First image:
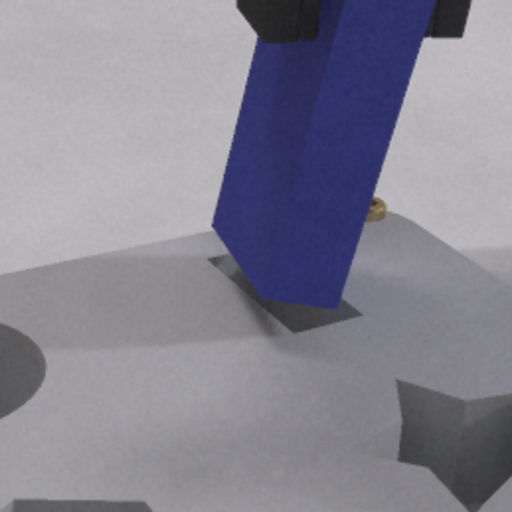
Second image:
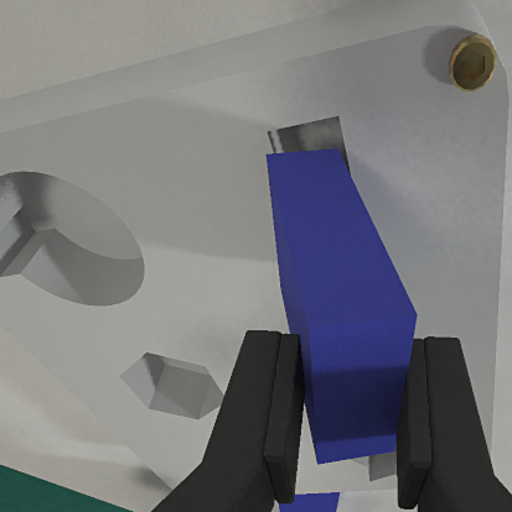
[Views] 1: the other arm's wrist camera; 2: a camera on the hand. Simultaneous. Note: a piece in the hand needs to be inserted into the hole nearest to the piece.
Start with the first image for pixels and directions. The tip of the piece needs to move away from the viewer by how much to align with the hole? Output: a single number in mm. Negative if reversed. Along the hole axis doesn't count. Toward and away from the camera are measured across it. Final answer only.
3.2
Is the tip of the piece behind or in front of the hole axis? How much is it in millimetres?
3.2 mm in front
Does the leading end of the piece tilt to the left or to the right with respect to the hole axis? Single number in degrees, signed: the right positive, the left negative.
-13.7
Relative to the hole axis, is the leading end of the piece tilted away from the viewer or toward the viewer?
Toward
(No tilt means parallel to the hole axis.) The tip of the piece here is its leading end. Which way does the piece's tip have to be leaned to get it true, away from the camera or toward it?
Away
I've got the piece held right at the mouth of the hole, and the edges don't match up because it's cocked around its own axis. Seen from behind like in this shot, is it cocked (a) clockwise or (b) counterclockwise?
a
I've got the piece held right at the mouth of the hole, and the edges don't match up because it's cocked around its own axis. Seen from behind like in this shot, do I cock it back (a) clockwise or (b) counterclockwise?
b
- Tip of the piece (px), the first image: (271, 266)
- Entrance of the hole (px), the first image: (282, 286)
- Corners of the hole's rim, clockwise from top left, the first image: (206, 258), (272, 244), (364, 315), (293, 333)
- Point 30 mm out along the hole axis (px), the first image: (289, 82)
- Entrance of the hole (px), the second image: (322, 200)
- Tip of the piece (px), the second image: (306, 226)
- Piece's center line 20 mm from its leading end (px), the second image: (326, 292)
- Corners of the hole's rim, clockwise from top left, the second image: (266, 131), (338, 115), (367, 256), (309, 265)
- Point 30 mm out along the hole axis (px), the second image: (305, 308)
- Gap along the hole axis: 4.7 mm
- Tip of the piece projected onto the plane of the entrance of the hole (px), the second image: (308, 212)
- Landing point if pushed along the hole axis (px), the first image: (271, 295)
